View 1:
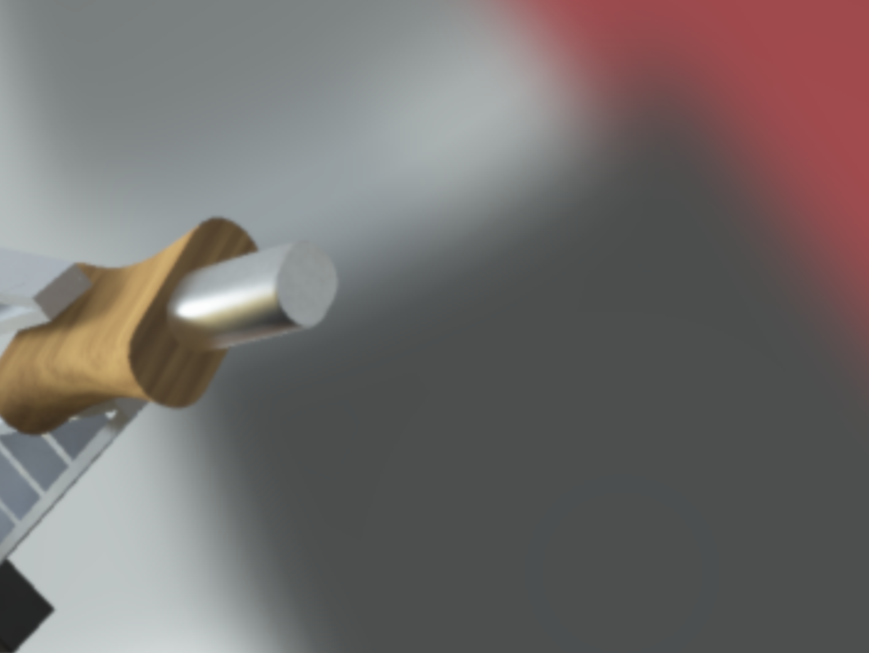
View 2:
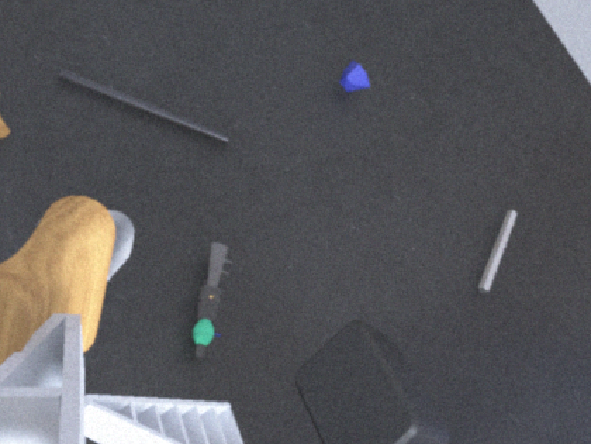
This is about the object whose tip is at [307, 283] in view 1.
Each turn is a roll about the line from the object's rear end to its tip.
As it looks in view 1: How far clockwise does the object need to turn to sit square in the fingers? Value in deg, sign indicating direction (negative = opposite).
14

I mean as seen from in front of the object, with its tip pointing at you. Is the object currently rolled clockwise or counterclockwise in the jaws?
counterclockwise

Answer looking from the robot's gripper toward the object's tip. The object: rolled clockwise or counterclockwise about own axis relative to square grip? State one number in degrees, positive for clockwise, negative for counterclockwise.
14
